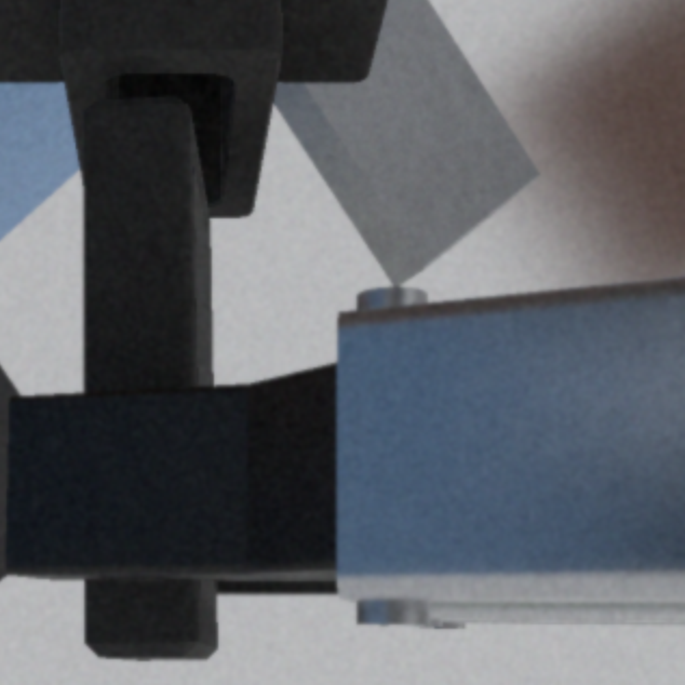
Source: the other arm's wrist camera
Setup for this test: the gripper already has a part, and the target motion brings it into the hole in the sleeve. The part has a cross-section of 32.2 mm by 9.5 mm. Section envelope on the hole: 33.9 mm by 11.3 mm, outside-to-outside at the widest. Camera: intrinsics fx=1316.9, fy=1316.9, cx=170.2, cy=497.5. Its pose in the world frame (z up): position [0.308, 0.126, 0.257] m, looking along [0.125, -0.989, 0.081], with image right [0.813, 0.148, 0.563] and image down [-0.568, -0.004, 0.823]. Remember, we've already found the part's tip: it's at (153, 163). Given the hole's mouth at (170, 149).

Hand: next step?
Turn the part 5 degrees clockwise, as seen from its tail end. Shift the part 1.7 mm to the right and 2.6 mm away from the viewer. Then guide it straight in.

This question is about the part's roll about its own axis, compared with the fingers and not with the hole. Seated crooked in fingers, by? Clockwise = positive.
+9°

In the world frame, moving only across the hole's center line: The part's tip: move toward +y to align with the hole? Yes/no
No

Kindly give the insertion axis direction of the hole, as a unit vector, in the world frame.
[0.58, -0.12, -0.81]

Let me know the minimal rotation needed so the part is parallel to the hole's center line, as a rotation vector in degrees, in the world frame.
[0, -1, 0]
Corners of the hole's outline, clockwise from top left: (106, 75), (234, 75), (220, 207), (121, 207)
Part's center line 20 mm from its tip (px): (155, 360)
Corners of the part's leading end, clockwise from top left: (94, 100), (176, 96), (200, 213), (135, 216)
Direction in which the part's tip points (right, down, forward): [-0.01, -0.99, 0.13]
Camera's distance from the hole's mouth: 13.8 cm
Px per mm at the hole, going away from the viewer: 3.8
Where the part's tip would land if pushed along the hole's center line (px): (153, 139)
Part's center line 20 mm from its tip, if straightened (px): (153, 361)
